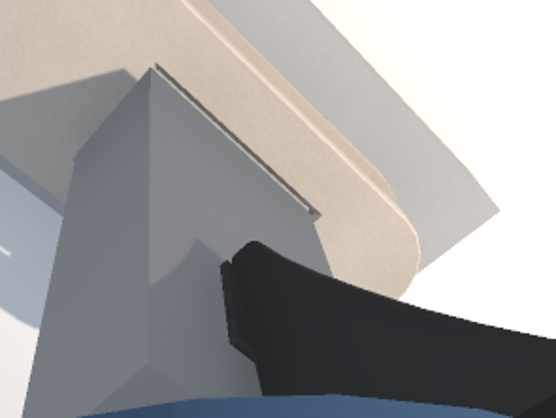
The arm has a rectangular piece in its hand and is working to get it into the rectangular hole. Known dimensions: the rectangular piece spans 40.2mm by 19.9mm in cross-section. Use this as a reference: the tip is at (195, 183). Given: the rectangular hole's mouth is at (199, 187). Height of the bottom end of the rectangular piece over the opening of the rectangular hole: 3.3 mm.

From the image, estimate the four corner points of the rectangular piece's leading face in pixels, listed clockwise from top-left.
(150, 66), (309, 212), (232, 281), (76, 153)
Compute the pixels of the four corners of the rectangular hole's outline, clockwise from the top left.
(156, 70), (315, 215), (234, 285), (79, 158)
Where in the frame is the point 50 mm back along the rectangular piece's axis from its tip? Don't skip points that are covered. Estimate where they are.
(211, 340)
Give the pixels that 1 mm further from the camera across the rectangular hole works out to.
4.9
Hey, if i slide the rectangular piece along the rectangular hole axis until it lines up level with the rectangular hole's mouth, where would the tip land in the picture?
(194, 175)
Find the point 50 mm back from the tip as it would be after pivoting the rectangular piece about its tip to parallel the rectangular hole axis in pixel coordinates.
(210, 344)
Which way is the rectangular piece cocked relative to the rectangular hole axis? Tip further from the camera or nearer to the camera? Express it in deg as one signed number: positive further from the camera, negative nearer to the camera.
0.7
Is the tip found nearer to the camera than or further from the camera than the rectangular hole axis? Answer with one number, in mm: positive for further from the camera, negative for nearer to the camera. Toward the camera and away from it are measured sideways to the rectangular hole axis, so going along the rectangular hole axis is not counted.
-2.5
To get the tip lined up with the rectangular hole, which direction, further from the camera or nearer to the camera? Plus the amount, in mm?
Further, 2.5 mm
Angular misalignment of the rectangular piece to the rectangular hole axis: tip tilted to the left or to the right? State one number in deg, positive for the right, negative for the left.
-0.2
